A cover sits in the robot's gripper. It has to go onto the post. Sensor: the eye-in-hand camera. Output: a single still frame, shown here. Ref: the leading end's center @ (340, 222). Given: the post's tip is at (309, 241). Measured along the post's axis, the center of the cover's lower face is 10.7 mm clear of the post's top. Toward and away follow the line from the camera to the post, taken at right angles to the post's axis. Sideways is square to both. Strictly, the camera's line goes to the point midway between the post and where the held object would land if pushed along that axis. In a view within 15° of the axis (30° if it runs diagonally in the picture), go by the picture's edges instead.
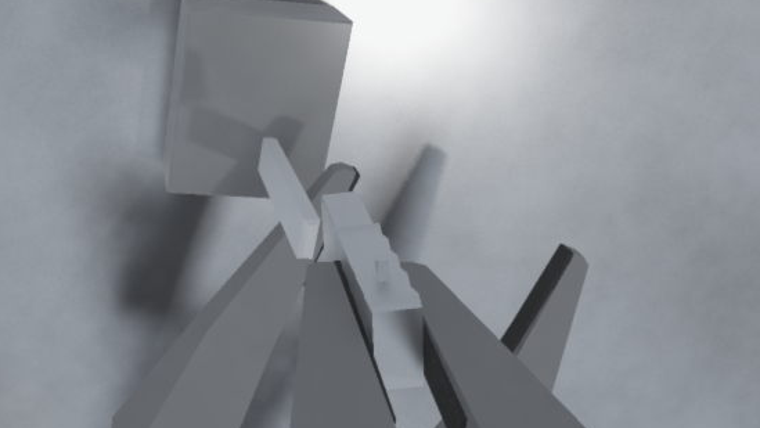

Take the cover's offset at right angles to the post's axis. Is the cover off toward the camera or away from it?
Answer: toward
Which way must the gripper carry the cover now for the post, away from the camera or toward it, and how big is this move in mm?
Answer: Away from the camera, 9 mm.
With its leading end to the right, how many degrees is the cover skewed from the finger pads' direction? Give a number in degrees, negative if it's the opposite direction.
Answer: 0.0
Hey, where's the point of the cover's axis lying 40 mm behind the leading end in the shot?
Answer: (390, 333)
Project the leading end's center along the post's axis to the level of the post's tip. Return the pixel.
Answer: (327, 200)
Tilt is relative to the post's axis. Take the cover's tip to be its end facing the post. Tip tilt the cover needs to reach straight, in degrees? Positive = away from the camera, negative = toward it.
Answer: -2.4°
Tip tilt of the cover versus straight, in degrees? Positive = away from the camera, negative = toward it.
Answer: +2.4°
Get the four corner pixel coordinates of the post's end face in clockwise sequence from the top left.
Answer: (308, 224), (316, 225), (310, 257), (302, 257)
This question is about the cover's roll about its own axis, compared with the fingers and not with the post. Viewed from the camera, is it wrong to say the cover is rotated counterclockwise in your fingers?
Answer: No
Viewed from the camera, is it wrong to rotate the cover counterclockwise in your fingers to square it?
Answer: Yes
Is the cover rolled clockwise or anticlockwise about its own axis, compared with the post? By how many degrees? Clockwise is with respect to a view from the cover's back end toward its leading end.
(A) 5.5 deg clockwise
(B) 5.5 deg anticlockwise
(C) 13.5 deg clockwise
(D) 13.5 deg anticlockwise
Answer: D
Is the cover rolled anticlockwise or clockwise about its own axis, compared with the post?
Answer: Anticlockwise
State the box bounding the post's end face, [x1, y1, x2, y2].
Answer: [302, 224, 316, 257]
